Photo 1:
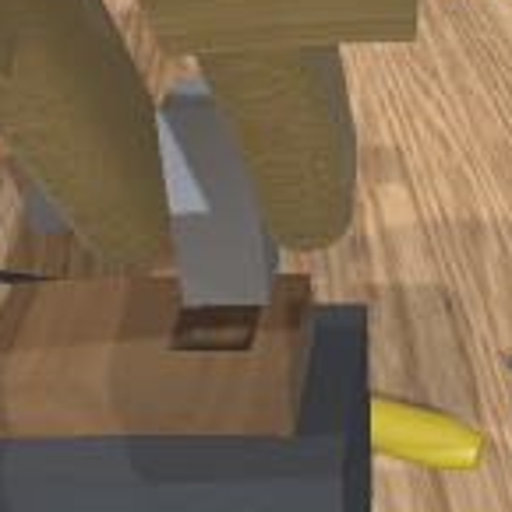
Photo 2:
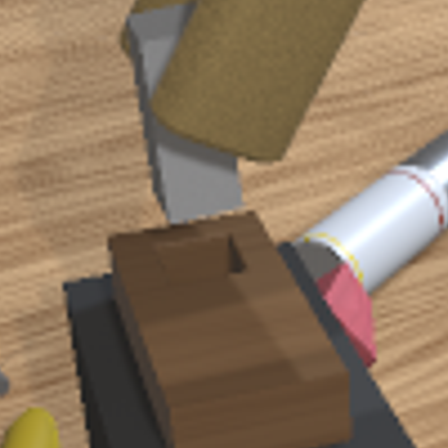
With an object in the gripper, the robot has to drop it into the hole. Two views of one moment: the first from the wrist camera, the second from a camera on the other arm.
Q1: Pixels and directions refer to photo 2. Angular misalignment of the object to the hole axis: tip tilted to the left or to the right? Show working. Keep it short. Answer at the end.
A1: Tip at (197, 199)
30 mm back along its center line: (172, 32)
If it were straight, that would be at (184, 30)
The difference has a component of 11.4 px to the left
At about 6.3 px/mm, that's 11.4 / 6.3 = 1.8 mm
Its rear end leans asin(1.8 / 30) = 3° that way, so its tip points to the right
So: Right
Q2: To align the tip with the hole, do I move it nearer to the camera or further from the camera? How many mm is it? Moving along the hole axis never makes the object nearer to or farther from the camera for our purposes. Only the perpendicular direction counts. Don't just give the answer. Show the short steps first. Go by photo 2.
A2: Photo 2: tip at (197, 199), hole at (200, 258)
Photo 1: tip at (233, 282), hole at (217, 323)
Let g be the gap along the axis, d the offset away from photo 2's camera, and s the offset to the right in photo 2
s ≈ 0.5 mm
In photo 2 it looks 9.8 mm out along the axis: 0.86 g + 0.5 d = 9.8
In photo 1 it looks 3.3 mm across the axis (right is positive): 0.89 d - 0.45 s = 3.3
Solving: g = 9.1 mm, d = 4.0 mm
So: Nearer, 4.0 mm
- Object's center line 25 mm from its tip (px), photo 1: (216, 136)
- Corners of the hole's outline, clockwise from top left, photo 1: (186, 300), (263, 299), (250, 349), (169, 349)
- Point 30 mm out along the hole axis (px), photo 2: (185, 93)
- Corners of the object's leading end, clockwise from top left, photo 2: (153, 191), (224, 174), (243, 207), (169, 225)
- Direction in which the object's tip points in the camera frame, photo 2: [0.04, 0.92, 0.40]
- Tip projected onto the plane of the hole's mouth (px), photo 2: (201, 246)
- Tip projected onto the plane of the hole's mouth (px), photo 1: (239, 328)
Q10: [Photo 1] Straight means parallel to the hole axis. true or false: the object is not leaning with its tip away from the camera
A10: true
